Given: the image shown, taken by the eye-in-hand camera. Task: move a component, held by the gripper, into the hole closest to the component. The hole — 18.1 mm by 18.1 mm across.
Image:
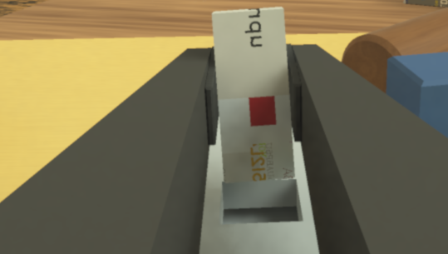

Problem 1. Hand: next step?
Swing the component's tail end 2° to the right and 16° nearer to the camera, pivoting on its bottom. Shift the component 3 mm further from the camera. Then slide it straight in.
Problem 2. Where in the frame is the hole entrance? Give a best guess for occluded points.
[260, 200]
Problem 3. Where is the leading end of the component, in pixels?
[259, 173]
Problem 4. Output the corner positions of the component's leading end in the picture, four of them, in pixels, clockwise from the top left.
[229, 168], [289, 164], [293, 178], [226, 183]
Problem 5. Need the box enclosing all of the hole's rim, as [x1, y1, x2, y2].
[218, 178, 303, 224]
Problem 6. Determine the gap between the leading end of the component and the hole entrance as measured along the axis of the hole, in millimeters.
8
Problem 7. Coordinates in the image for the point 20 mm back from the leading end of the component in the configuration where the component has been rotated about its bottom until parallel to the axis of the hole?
[256, 87]
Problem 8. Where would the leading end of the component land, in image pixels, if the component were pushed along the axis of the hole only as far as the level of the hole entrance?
[260, 206]
